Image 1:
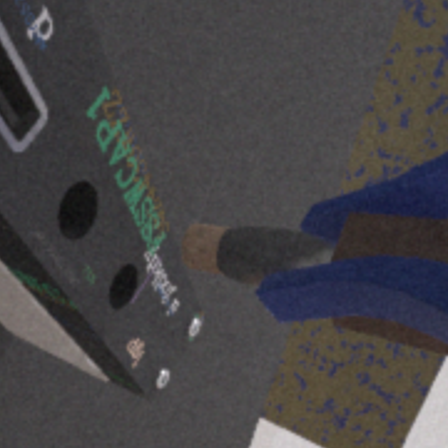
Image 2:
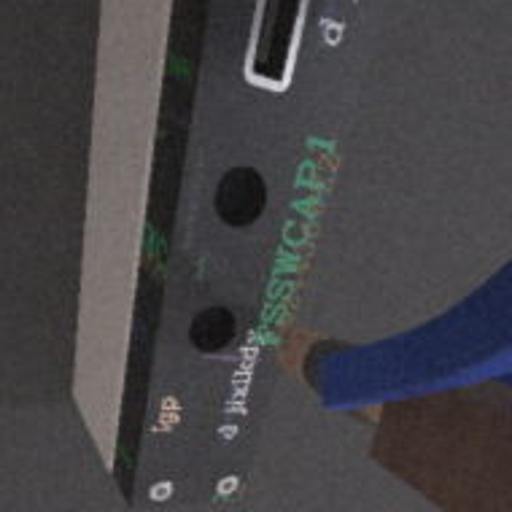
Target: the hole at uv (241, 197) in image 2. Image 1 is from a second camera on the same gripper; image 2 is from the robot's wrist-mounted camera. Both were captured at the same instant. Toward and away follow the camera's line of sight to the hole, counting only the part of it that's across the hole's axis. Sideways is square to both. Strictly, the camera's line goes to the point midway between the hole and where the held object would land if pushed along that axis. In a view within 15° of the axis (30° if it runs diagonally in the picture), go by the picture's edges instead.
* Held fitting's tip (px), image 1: (192, 245)
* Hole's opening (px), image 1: (78, 211)
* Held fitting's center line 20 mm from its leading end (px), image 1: (290, 262)
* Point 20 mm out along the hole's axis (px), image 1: (189, 256)
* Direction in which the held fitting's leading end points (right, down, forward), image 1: [-0.88, -0.24, 0.42]
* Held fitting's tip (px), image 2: (295, 348)
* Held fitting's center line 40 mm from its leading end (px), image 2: (466, 439)
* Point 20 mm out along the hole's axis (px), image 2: (301, 244)
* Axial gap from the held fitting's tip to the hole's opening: 8.1 mm
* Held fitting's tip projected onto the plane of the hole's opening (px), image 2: (275, 328)
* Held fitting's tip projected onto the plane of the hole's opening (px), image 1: (157, 231)
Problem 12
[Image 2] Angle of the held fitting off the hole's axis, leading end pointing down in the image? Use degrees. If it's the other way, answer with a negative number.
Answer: 11.5
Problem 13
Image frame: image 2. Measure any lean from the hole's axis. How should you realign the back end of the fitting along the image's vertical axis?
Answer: Tilt it down
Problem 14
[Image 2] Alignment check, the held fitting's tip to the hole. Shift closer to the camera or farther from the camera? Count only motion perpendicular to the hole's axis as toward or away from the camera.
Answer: Closer
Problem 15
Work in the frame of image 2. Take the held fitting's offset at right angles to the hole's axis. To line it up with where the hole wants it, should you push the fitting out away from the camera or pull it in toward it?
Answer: Pull in
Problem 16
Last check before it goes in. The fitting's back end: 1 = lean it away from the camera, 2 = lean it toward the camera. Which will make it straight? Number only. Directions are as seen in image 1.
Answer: 1
